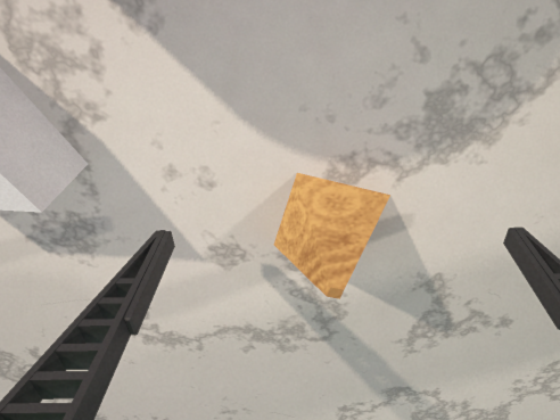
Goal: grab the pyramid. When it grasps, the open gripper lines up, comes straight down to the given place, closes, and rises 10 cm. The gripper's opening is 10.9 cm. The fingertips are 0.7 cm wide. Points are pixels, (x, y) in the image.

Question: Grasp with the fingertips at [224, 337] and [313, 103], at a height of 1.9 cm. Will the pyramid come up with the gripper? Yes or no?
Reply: No
